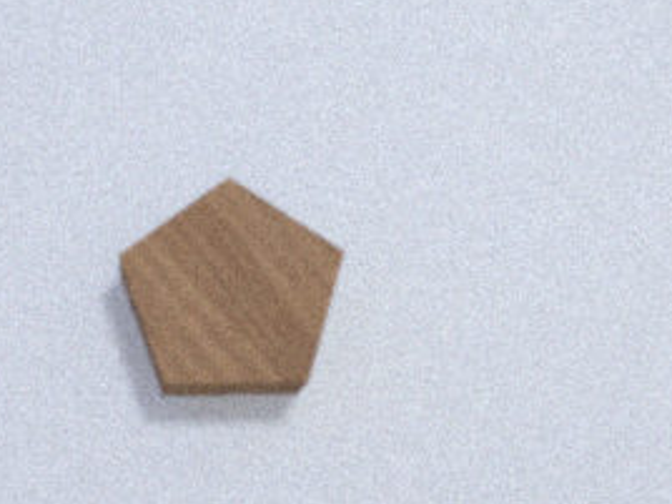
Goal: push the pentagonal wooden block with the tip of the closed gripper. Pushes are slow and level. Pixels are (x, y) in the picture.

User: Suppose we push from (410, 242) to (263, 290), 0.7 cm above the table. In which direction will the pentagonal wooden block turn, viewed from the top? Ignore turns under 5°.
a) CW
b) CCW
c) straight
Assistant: c

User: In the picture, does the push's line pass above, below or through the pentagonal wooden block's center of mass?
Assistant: Through it
